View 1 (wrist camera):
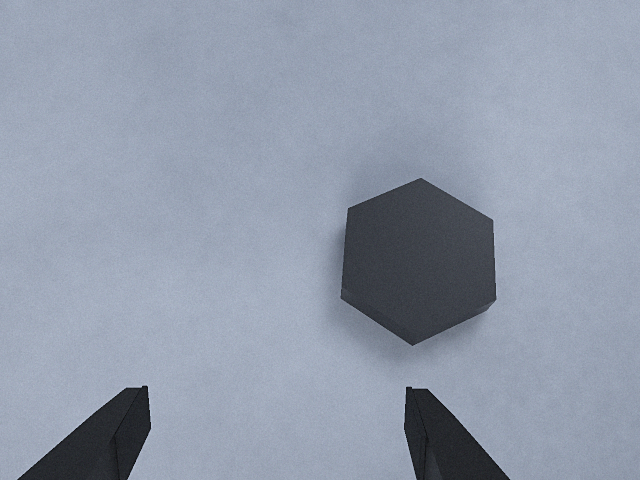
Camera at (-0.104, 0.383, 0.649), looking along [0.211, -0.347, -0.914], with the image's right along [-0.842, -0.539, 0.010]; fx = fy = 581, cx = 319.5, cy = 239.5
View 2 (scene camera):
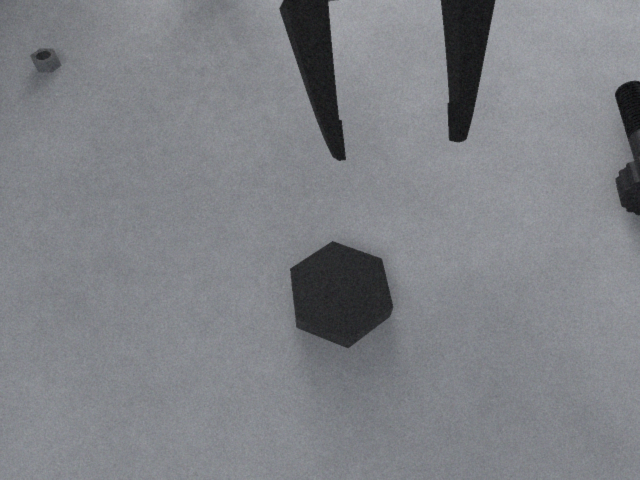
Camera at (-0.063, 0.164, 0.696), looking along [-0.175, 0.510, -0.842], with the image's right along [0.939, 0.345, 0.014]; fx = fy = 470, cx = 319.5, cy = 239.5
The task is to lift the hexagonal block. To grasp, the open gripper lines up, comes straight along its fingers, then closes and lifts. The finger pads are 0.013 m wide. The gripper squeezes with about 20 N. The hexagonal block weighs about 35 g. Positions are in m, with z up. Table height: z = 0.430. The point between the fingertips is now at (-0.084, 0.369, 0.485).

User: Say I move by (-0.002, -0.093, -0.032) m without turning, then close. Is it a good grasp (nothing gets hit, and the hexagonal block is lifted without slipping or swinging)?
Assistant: No
